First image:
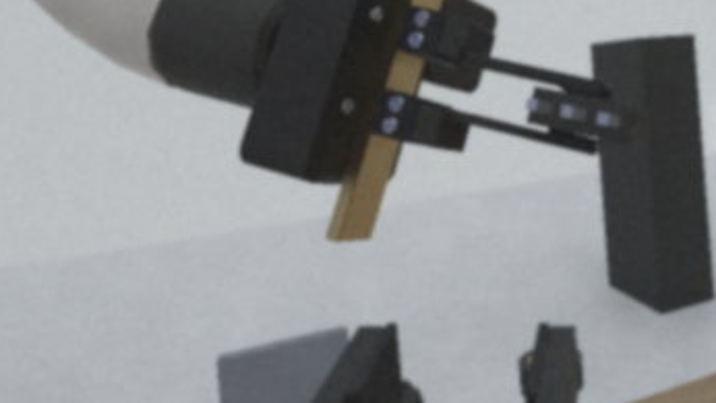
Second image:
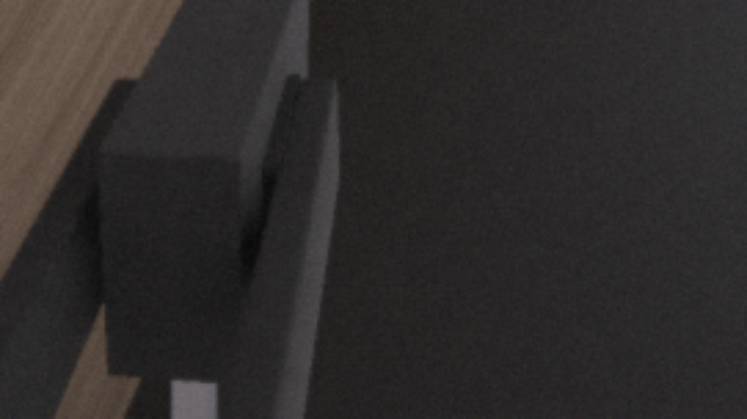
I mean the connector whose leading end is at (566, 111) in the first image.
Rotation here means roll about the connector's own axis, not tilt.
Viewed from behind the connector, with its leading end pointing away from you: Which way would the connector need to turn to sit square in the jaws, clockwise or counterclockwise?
Counterclockwise

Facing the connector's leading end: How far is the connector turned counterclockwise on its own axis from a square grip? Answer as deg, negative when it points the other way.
2
